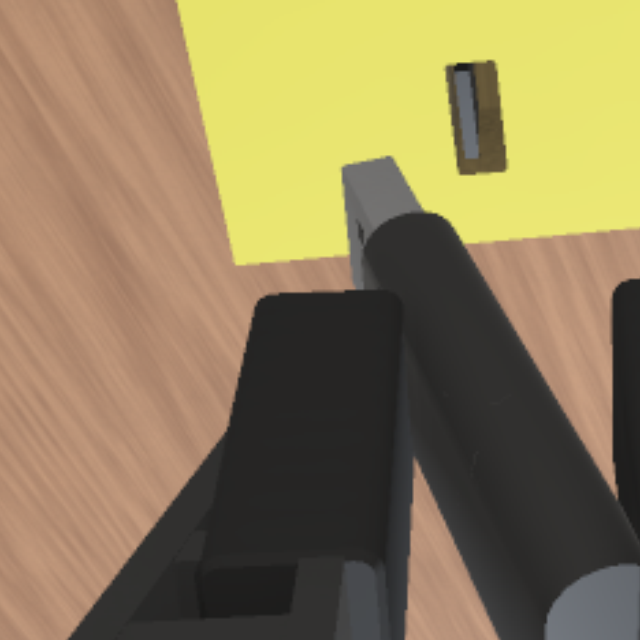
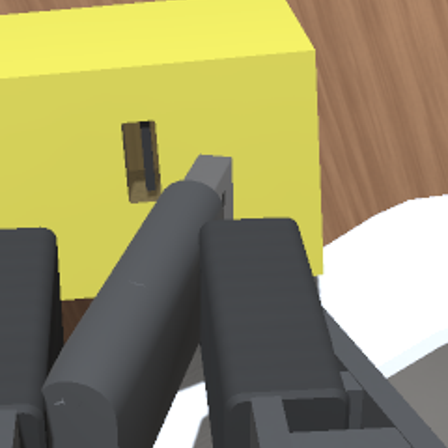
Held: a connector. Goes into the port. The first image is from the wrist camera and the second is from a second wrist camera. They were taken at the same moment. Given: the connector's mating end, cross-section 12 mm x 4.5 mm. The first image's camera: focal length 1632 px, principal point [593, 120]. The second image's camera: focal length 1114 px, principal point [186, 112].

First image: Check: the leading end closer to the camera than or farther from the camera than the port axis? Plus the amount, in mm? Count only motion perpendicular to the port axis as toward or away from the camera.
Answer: farther, 1 mm
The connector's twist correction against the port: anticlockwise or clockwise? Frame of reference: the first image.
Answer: The twist correction is anticlockwise.
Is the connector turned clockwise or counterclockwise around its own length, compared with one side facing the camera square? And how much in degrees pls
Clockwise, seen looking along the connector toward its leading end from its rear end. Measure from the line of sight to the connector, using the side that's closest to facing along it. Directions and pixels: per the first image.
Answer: clockwise, 19°
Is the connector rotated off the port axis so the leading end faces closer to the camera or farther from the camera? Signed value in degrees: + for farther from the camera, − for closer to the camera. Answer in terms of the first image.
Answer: 3
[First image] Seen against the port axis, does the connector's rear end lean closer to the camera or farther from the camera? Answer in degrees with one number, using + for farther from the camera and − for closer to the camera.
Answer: -3
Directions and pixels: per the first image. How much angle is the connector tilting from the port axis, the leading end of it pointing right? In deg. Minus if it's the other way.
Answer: -18
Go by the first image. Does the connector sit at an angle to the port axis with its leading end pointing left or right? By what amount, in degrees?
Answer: left, 18°
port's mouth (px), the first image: [476, 119]
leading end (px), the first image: [371, 218]
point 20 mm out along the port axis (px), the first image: [479, 244]
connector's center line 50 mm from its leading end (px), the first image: [590, 634]
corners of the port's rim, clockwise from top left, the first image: [444, 64], [496, 60], [508, 171], [458, 176]
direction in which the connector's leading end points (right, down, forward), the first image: [-0.38, -0.46, 0.80]
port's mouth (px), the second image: [141, 162]
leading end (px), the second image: [216, 197]
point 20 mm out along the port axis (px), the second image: [145, 223]
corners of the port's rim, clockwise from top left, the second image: [120, 123], [155, 120], [162, 200], [129, 203]
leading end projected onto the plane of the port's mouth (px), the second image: [207, 155]
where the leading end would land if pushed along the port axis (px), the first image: [378, 129]
